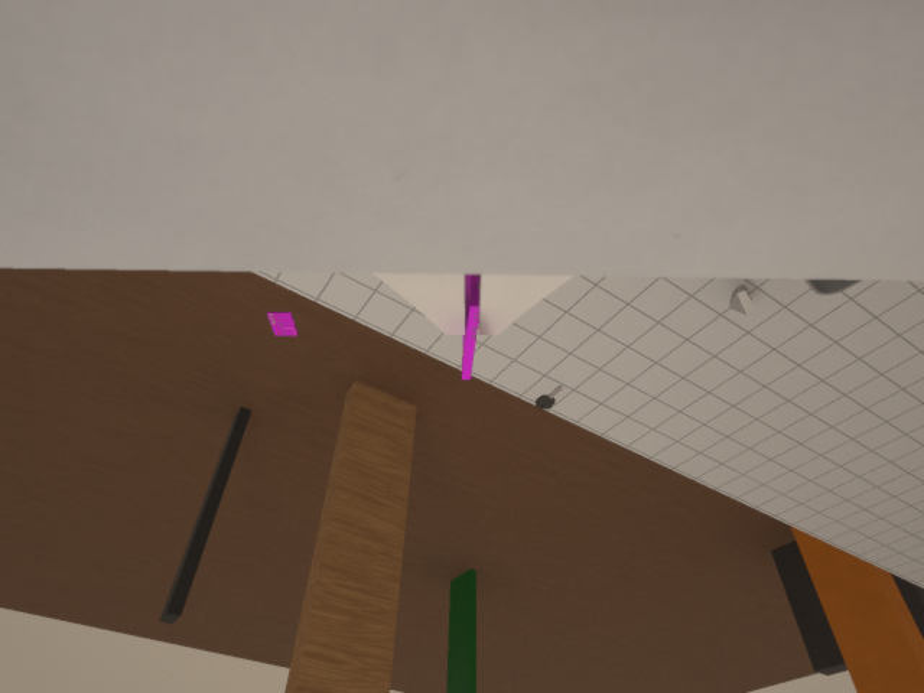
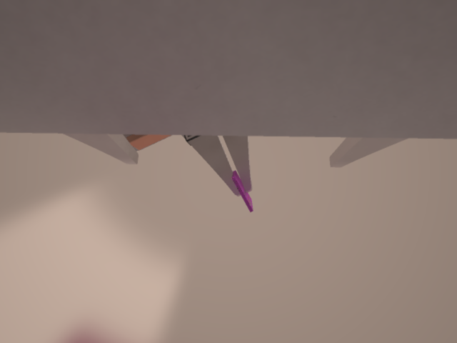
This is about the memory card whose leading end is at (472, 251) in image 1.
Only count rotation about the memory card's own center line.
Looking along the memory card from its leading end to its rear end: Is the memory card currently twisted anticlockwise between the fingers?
yes
